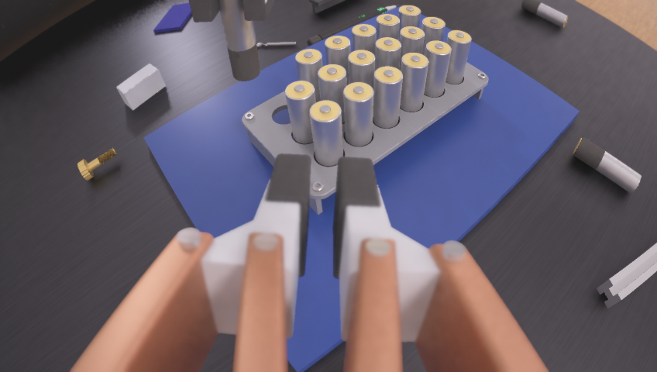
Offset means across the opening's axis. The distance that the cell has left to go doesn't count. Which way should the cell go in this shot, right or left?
It should go right.
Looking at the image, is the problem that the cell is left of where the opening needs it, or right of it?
It's left of it.
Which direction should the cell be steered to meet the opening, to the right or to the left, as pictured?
It should be steered to the right.
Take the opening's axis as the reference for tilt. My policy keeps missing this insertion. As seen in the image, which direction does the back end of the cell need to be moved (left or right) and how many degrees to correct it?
Left, 4 degrees
